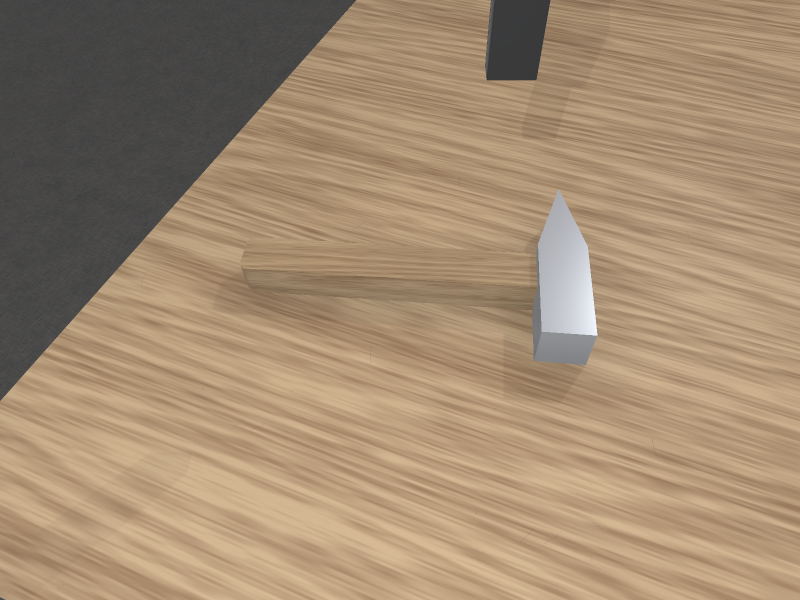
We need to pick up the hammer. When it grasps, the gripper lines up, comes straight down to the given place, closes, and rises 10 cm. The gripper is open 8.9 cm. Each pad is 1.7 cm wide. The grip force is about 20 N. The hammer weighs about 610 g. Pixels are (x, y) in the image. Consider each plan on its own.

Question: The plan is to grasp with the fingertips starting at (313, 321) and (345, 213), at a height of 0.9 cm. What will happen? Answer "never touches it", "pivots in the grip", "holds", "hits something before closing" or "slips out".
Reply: pivots in the grip

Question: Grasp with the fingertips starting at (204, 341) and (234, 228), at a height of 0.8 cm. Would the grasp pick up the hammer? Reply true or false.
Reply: false
